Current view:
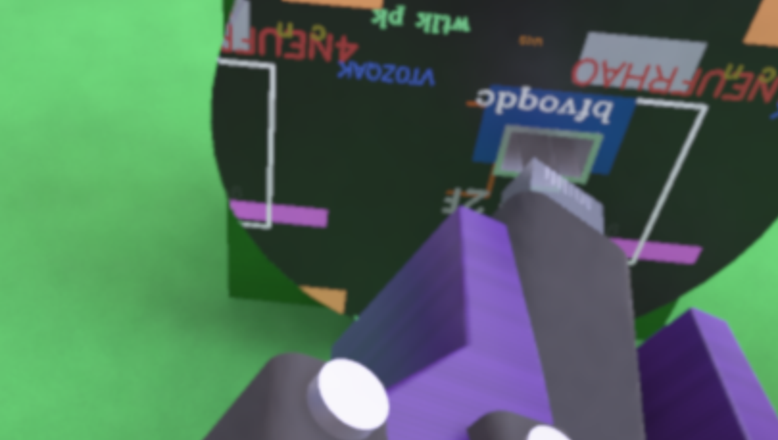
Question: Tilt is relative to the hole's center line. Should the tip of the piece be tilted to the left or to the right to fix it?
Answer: The tip should be tilted to the left.
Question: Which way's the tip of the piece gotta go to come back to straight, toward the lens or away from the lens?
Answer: Toward
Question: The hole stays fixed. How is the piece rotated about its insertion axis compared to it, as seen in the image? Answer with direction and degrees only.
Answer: clockwise 25.6 degrees
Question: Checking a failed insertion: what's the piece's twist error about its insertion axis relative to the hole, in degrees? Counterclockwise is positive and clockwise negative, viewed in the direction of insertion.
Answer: -25.6°
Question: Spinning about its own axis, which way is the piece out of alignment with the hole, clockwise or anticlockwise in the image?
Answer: It's out clockwise.
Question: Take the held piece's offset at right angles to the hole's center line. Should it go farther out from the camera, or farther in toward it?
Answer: Farther in toward the camera, 0.7 mm.
